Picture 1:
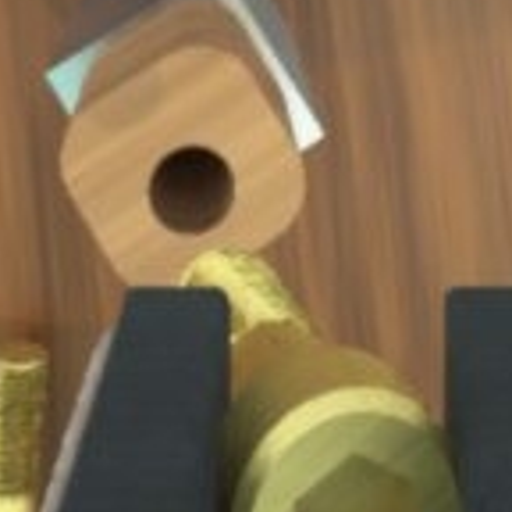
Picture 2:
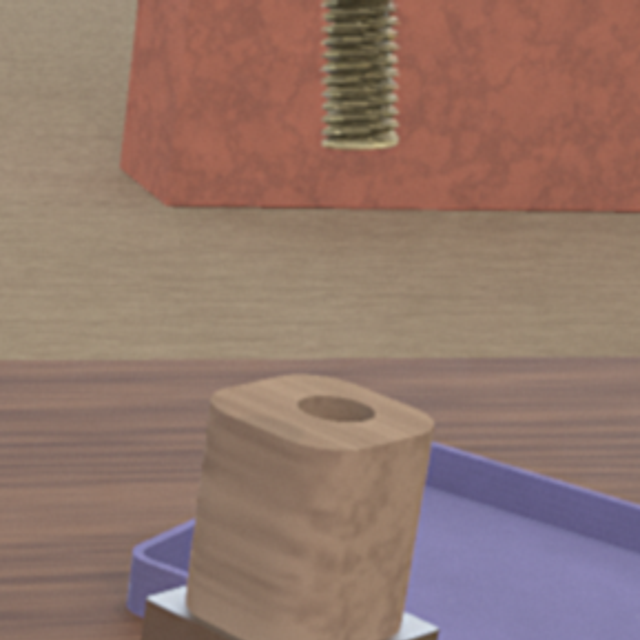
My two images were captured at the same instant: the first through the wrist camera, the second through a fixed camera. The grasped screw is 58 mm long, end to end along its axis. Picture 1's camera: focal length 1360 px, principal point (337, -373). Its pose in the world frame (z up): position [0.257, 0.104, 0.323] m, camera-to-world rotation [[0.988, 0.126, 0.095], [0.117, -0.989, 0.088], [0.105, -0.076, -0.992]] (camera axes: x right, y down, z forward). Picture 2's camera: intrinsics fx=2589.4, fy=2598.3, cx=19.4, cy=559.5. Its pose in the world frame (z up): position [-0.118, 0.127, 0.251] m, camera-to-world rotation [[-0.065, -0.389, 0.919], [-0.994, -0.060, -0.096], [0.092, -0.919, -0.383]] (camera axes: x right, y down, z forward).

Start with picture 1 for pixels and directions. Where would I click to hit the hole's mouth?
(191, 190)

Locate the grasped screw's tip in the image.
(225, 300)

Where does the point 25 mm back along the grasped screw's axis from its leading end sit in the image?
(269, 377)

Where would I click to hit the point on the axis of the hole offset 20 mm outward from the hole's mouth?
(191, 242)

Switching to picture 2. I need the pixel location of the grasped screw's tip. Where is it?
(359, 145)

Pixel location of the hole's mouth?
(336, 408)

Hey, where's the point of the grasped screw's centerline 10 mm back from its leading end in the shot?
(359, 79)

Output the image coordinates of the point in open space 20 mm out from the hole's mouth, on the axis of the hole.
(354, 287)

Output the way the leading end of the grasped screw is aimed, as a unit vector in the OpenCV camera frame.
[0.04, 0.96, 0.27]

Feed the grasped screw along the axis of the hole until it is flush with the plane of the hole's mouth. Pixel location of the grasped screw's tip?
(323, 400)

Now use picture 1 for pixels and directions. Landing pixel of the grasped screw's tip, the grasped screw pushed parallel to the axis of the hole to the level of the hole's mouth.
(219, 181)

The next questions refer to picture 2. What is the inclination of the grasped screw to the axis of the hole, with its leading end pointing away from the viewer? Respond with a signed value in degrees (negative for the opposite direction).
-6

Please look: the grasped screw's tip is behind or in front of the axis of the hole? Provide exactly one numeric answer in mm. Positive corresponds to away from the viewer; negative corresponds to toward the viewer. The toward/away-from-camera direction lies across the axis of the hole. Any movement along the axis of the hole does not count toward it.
+3

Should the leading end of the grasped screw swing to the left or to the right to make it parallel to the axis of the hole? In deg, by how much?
8 degrees left

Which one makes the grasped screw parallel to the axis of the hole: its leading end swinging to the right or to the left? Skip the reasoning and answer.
Left
